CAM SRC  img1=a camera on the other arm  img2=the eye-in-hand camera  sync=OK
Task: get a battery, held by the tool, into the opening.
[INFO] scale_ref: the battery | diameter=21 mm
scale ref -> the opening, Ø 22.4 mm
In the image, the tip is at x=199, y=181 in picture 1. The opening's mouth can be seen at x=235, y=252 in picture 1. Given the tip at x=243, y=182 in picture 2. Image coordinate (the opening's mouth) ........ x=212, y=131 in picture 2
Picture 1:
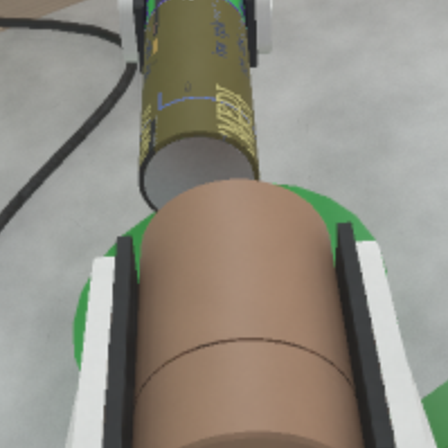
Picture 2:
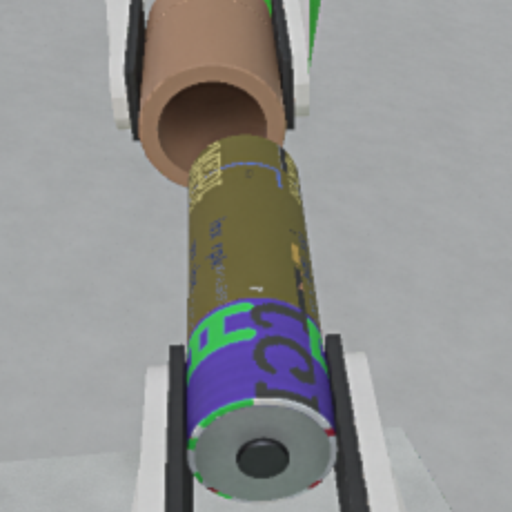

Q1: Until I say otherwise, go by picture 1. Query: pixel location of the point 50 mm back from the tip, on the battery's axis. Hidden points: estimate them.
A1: x=195, y=32

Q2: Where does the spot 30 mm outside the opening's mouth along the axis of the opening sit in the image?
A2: x=229, y=140

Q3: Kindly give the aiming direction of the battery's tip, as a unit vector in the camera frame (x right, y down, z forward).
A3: [0.03, 0.60, -0.80]

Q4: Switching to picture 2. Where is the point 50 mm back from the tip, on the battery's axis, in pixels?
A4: x=255, y=358

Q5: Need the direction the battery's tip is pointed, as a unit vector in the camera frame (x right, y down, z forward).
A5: [-0.03, -0.60, 0.80]

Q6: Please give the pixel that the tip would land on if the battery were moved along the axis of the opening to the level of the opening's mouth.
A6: x=240, y=131

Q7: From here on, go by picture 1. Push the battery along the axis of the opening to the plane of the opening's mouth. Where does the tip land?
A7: x=200, y=257

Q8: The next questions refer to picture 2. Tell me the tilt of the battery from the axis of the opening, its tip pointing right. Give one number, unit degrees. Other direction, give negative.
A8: 0

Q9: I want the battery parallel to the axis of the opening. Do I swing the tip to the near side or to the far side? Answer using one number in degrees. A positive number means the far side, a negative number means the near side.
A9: 0
